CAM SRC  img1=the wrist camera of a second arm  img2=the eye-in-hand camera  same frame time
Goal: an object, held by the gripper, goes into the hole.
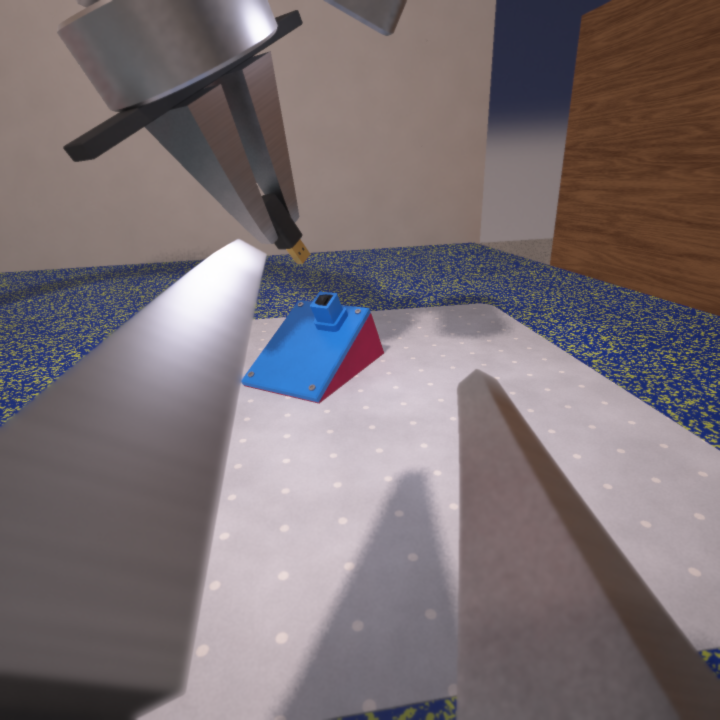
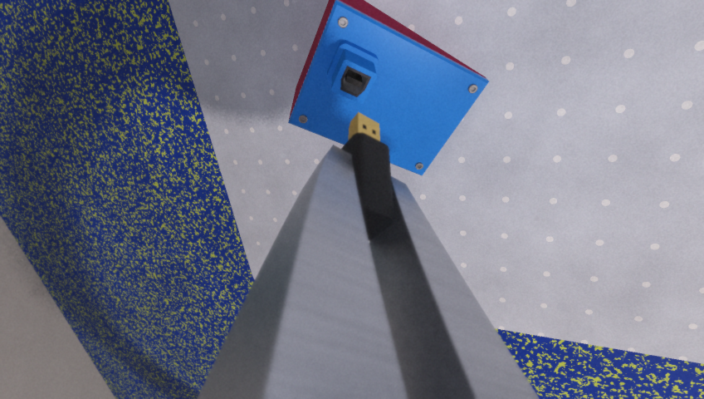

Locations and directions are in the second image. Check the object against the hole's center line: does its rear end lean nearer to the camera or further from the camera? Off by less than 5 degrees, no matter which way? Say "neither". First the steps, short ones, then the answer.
If it were straight, the object would be seen about 27° from end-on
It's seen about 40° from end-on
Its rear end leans 40 - 27 = 13° further from the camera, so its tip points nearer to the camera
Answer: Further
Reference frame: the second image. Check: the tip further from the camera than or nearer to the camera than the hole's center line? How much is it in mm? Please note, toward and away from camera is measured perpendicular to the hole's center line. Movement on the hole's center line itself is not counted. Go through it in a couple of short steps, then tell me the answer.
The second image: tip at (362, 125), hole at (353, 82)
The first image: tip at (302, 259), hole at (323, 299)
Let g be the gap along the axis, d the offset away from the second image's camera, and s the offset to the right in the second image
s ≈ 1.3 mm
In the second image it looks 12.9 mm out along the axis: 0.35 g + 0.94 d - 0.01 s = 12.9
In the first image it looks 25.1 mm out along the axis: 0.8 g + 0.11 d - 0.58 s = 25.1
Solving: g = 32.1 mm, d = 1.8 mm
Answer: 1.8 mm further
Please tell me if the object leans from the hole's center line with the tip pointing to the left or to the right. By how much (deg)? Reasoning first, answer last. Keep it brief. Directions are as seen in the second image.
Tip at (362, 125)
30 mm back along its center line: (362, 199)
If it were straight, that would be at (368, 180)
The difference has a component of 7.9 px to the left
At about 3.87 px/mm, that's 7.9 / 3.87 = 2.0 mm
Its rear end leans asin(2.0 / 30) = 4° that way, so its tip points to the right
Answer: 4 degrees right
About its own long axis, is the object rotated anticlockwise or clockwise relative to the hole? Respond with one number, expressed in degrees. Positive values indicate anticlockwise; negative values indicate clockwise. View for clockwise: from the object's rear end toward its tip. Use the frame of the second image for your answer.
-8
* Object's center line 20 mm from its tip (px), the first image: (282, 230)
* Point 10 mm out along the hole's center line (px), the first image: (318, 287)
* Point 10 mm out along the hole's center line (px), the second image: (354, 92)
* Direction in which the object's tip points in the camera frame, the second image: [0.01, -0.79, 0.61]
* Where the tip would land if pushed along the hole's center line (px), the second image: (357, 86)
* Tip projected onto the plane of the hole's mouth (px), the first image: (320, 301)
